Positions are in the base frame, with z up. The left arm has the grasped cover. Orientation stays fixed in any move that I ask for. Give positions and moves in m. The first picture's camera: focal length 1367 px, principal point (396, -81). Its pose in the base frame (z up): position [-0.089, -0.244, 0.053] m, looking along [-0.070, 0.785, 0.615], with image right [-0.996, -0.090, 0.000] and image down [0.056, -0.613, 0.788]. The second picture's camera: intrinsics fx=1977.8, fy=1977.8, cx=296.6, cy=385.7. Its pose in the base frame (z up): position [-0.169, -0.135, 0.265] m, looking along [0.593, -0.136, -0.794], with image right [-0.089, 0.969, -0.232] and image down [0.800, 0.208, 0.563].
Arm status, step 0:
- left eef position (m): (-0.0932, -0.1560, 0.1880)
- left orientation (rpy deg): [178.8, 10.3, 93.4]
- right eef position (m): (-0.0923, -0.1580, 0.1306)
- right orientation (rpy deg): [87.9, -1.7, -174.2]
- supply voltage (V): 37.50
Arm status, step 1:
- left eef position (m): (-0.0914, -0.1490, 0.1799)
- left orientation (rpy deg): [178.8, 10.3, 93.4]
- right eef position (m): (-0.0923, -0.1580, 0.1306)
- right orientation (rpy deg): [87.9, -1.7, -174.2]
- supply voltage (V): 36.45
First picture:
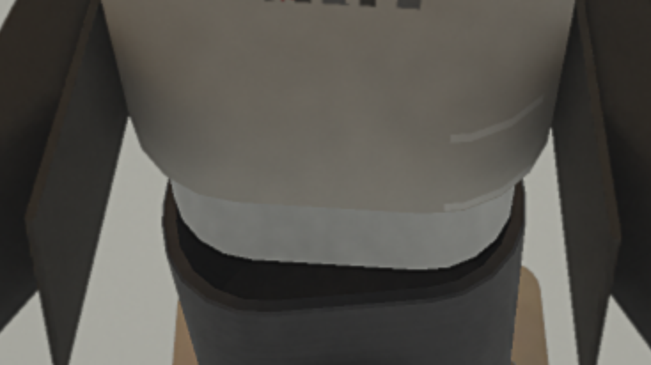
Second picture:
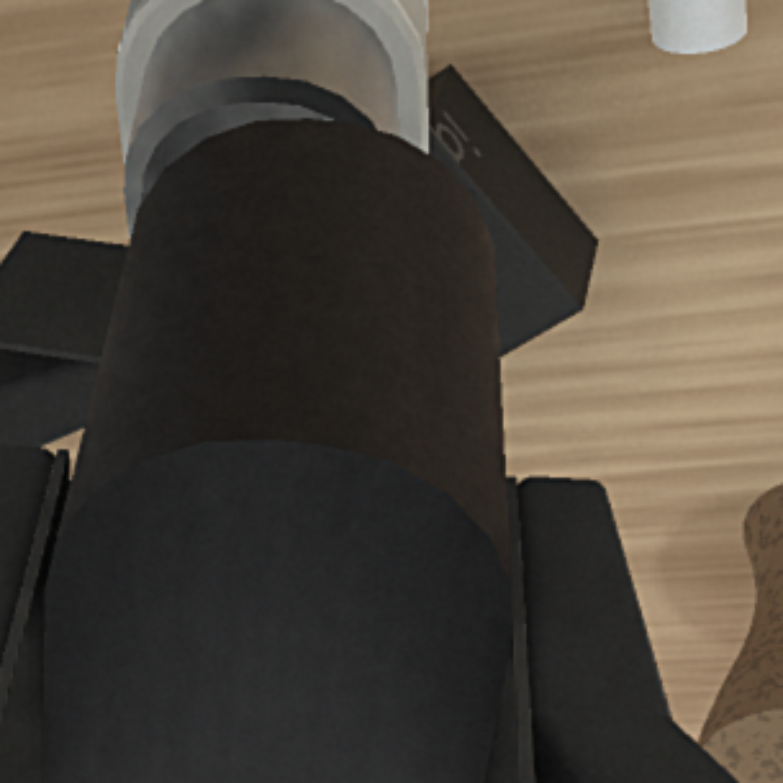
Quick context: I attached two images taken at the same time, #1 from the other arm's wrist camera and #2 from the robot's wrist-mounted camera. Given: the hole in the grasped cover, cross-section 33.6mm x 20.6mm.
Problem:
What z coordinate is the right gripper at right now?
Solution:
0.1306
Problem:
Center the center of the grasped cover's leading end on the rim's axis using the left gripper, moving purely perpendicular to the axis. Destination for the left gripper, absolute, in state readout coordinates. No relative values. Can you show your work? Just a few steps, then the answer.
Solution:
Now at (-0.0914, -0.1490, 0.1799)
Move by (0.0000, -0.0027, 0.0005)
x: -0.0914 + 0.0000 = -0.0914
y: -0.1490 - 0.0027 = -0.1517
z: 0.1799 + 0.0005 = 0.1804
Answer: (-0.0914, -0.1517, 0.1804)
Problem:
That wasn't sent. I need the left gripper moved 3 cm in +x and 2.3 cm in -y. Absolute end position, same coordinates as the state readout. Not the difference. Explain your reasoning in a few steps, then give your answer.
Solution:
Now at (-0.0914, -0.1490, 0.1799)
Move by (0.0300, -0.0230, 0.0000)
x: -0.0914 + 0.0300 = -0.0614
y: -0.1490 - 0.0230 = -0.1720
z: 0.1799 + 0.0000 = 0.1799
Answer: (-0.0614, -0.1720, 0.1799)
